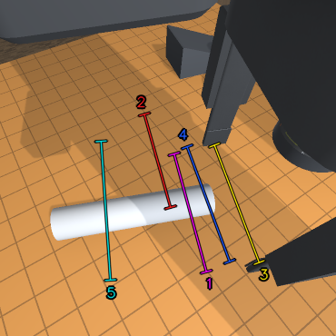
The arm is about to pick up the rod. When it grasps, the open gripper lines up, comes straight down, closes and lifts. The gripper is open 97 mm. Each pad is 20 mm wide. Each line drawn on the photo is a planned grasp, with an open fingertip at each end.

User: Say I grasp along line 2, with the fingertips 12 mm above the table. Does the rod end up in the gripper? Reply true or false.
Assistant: false
